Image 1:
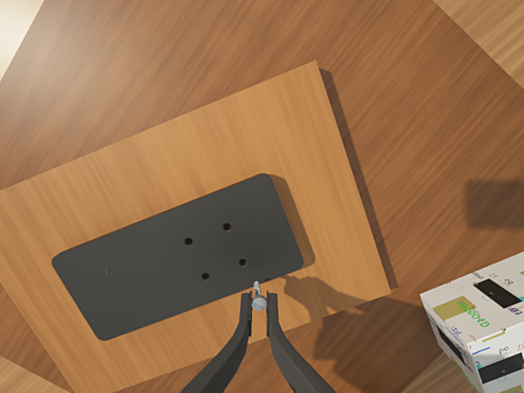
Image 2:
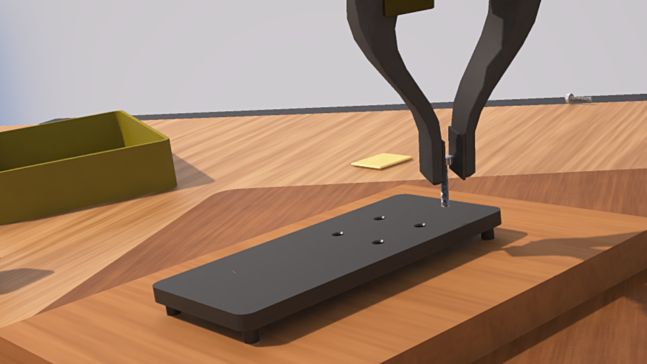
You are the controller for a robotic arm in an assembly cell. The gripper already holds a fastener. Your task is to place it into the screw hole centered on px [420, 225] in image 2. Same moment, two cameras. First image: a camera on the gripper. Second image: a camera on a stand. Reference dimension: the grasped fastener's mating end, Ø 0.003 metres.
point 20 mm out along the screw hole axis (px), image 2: [414, 173]
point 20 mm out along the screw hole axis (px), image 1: [241, 281]
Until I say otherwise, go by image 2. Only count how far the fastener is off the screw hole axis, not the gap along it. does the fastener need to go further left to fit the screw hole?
yes
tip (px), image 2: [445, 206]
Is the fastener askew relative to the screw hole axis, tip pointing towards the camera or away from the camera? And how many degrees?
towards, 1.4 degrees
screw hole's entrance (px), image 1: [242, 262]
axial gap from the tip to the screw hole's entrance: 7.6 mm
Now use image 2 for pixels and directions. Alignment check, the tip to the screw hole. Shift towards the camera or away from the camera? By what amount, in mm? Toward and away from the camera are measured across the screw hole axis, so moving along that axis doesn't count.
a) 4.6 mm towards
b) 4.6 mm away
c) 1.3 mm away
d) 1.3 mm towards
b
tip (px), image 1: [256, 283]
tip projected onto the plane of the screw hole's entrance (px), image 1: [256, 276]
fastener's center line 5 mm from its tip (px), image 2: [444, 193]
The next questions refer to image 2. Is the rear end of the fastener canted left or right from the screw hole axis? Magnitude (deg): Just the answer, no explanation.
right, 3.3 degrees
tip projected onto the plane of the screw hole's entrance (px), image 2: [447, 226]
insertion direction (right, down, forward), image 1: [-0.03, -0.24, 0.97]
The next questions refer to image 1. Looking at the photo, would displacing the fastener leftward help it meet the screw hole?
Yes
